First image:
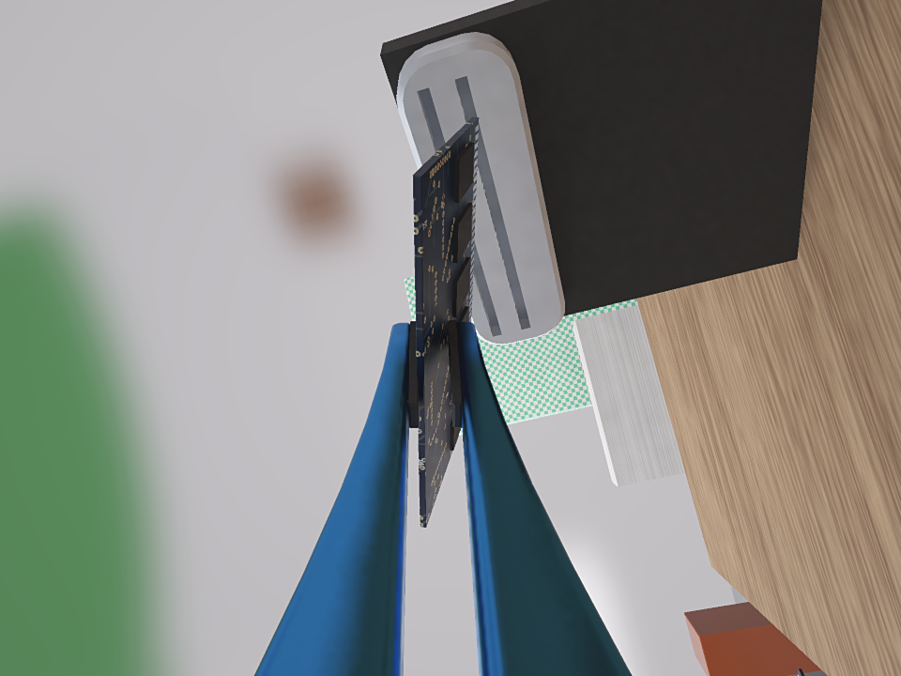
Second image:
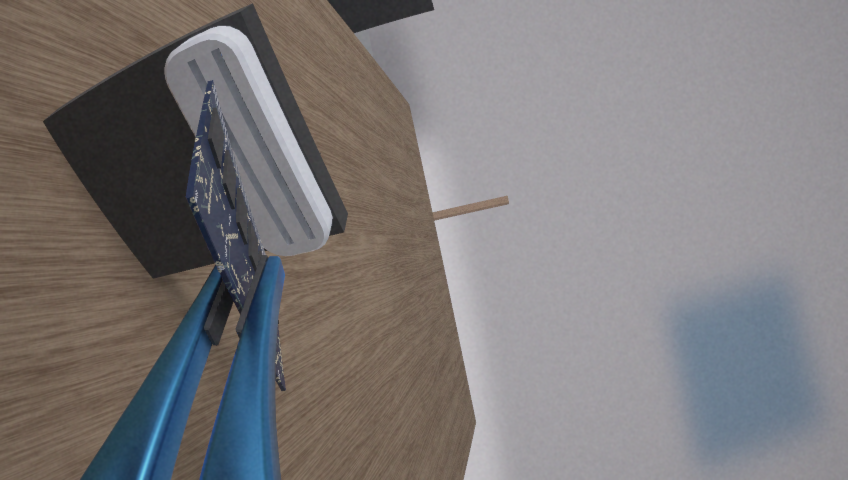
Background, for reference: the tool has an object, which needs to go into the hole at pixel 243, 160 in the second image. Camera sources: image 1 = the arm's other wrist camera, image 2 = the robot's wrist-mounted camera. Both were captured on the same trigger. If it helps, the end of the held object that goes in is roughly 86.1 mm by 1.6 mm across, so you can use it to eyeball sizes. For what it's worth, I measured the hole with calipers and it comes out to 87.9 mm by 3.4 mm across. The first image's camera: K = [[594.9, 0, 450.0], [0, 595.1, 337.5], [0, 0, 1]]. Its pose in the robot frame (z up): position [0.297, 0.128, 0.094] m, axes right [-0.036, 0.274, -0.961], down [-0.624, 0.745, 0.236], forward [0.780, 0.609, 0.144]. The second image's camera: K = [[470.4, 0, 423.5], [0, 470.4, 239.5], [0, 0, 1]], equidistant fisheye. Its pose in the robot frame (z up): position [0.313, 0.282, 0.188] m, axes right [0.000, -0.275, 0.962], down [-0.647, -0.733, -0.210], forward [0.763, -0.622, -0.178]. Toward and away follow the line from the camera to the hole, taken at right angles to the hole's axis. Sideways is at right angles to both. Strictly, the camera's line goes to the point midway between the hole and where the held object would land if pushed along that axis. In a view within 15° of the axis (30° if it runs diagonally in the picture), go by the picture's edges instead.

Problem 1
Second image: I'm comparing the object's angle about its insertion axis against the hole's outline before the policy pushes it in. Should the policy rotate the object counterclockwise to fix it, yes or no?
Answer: Yes.
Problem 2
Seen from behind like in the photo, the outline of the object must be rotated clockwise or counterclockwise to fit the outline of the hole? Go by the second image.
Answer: counterclockwise
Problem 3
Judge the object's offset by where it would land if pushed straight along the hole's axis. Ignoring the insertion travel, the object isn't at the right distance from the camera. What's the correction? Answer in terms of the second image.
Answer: Move it farther from the camera.
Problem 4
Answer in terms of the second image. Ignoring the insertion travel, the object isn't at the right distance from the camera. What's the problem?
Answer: It's too close to the camera.
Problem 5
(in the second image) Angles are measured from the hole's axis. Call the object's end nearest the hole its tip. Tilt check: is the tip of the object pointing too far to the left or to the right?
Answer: left
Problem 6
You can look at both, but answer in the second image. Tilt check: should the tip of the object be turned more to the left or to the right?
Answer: right
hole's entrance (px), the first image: (498, 221)
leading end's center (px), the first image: (470, 281)
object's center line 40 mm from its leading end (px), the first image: (432, 359)
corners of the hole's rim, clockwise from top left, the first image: (454, 81), (467, 77), (530, 326), (521, 329)
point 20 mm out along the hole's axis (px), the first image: (505, 254)
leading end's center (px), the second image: (243, 195)
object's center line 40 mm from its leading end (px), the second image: (245, 292)
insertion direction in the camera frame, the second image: [0.00, -0.65, 0.76]
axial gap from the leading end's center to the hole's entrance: 28.3 mm
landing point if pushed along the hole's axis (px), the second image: (266, 152)
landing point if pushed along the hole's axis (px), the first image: (464, 231)
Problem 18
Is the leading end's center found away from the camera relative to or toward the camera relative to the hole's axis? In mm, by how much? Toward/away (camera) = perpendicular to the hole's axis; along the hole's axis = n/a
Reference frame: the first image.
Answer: away, 1.3 mm
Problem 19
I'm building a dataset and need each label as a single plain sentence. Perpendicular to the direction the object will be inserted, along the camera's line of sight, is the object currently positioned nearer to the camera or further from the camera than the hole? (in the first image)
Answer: It is positioned further from the camera.
